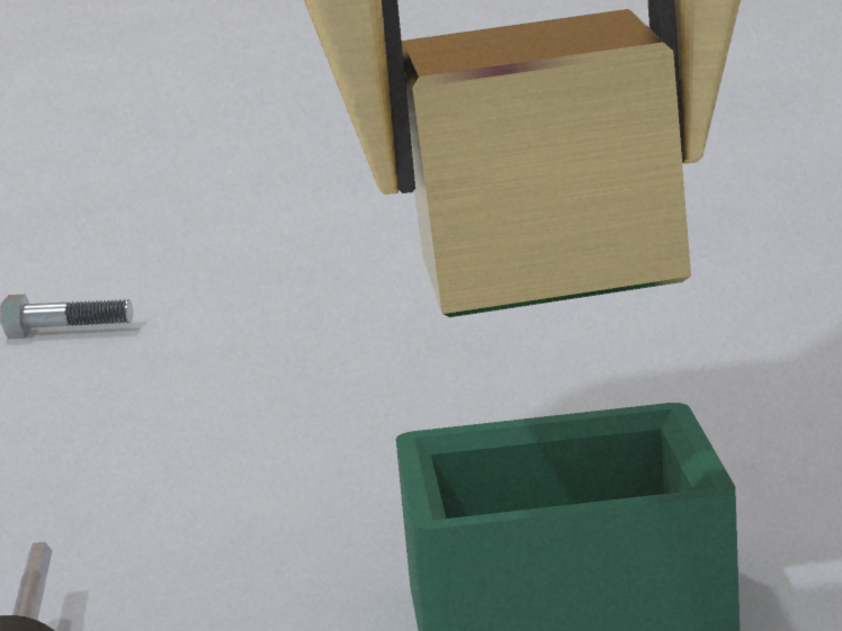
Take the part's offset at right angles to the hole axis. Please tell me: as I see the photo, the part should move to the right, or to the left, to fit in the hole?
To the left

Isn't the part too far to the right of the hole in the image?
Yes

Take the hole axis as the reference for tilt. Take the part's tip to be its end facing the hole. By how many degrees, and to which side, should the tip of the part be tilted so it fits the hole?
2° to the left

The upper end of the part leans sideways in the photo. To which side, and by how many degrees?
Left, 2°

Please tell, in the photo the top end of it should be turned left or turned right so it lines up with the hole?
right

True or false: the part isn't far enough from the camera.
True
